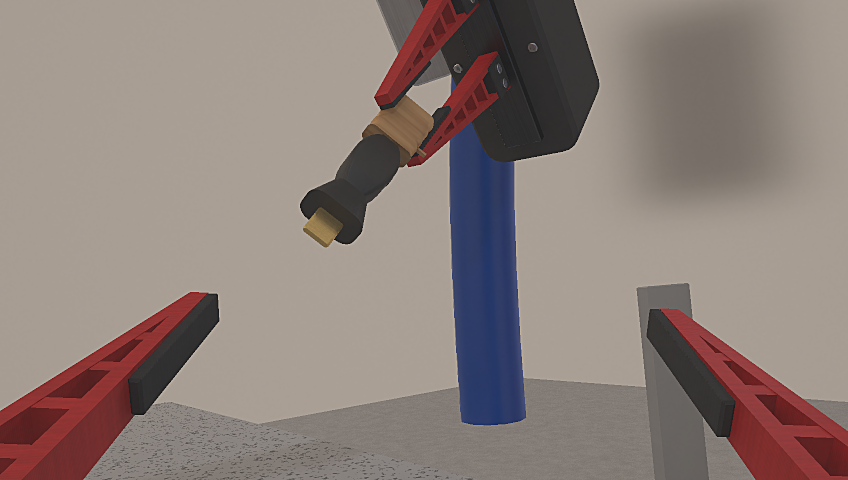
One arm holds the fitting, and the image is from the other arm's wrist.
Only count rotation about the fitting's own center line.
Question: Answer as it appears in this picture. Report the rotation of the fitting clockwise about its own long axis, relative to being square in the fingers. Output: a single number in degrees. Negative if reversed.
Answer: -30
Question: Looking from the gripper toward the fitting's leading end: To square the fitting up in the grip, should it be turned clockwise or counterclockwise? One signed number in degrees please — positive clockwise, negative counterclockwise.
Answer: -30
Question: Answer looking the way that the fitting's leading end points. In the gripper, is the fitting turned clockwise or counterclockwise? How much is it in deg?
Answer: Clockwise, 30°
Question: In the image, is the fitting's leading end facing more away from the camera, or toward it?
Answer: Toward
